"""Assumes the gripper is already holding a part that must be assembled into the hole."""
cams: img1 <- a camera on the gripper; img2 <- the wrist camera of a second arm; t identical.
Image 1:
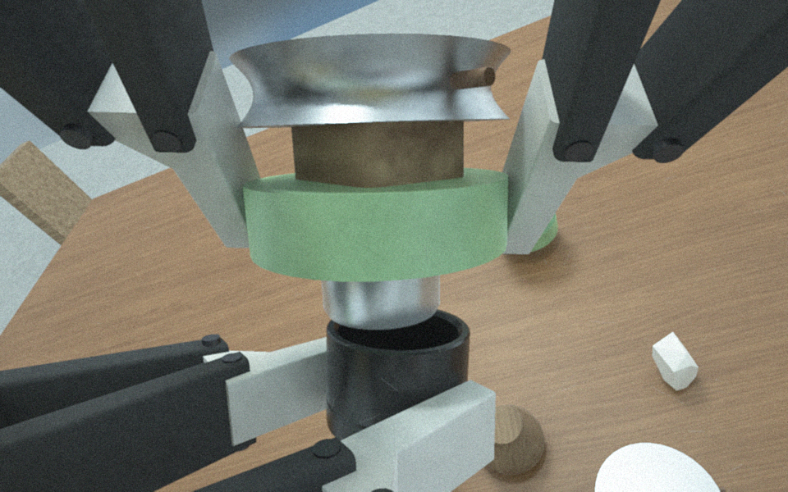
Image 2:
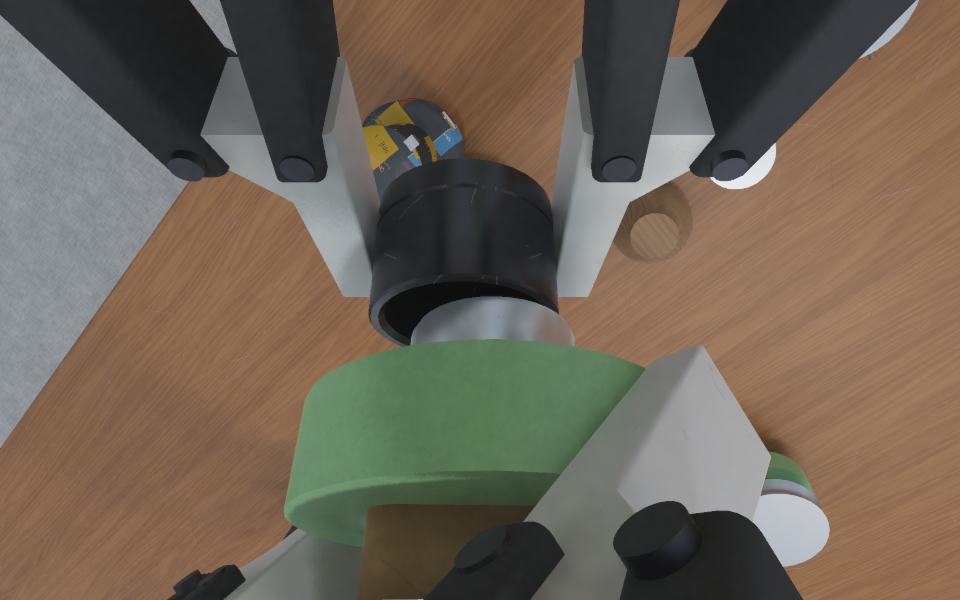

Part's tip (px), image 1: [382, 307]
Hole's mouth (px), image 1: [398, 324]
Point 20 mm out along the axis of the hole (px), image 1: [400, 241]
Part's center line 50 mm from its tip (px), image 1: [373, 90]
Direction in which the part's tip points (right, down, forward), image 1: [0.03, 0.97, 0.24]
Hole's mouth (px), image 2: [464, 323]
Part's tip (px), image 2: [492, 337]
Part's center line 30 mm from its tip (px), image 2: [491, 518]
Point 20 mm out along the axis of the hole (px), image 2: [462, 434]
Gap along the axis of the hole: 3.3 mm
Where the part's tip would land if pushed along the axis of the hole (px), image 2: [492, 320]
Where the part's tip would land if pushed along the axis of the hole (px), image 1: [381, 319]
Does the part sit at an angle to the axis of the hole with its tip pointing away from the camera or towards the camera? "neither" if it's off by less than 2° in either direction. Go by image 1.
Away
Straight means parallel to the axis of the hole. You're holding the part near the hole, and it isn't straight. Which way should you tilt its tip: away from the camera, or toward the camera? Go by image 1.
toward
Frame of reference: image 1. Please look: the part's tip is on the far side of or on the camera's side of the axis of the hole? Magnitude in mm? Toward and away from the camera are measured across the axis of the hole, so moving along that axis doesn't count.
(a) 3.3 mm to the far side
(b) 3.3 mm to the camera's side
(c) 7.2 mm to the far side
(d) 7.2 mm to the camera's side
a
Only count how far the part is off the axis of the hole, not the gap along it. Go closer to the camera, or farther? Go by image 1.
Closer.
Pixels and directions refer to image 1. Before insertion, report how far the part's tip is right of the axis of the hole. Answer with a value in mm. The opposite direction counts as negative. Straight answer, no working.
-3.9
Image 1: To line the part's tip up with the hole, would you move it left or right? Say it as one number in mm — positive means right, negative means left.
3.9
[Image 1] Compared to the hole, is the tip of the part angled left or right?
Right.
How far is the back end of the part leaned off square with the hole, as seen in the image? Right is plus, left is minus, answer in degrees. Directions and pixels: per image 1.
-3°
